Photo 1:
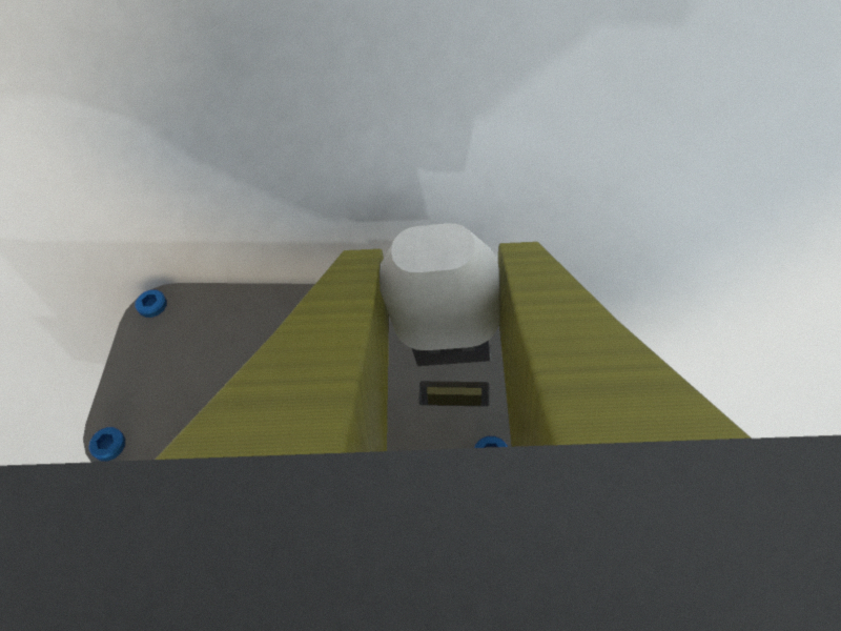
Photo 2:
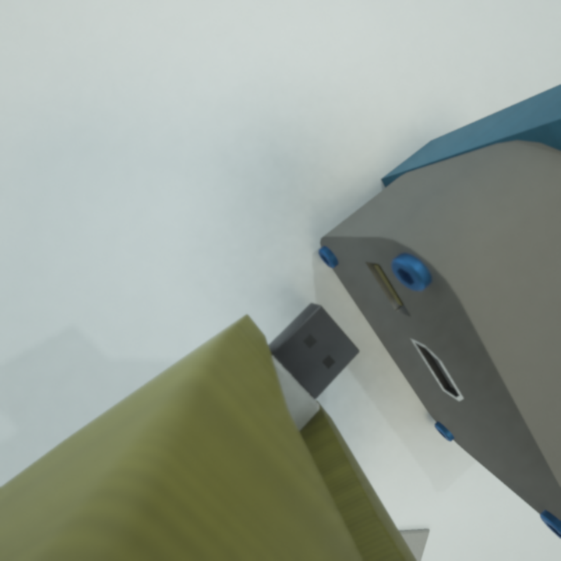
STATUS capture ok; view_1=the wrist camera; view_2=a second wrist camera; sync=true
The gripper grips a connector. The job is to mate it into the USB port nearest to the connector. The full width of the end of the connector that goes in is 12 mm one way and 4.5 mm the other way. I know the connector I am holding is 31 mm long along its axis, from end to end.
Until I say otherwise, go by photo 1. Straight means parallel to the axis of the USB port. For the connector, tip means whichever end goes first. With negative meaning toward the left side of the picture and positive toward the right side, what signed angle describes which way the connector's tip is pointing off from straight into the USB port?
+4°
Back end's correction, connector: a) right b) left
a
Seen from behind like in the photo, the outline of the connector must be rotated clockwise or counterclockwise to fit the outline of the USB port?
clockwise
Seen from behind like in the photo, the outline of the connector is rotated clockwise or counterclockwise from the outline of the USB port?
counterclockwise
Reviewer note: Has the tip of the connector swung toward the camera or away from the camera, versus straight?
The tip has swung 6° away from the camera.
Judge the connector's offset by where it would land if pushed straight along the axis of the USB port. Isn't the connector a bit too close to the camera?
No
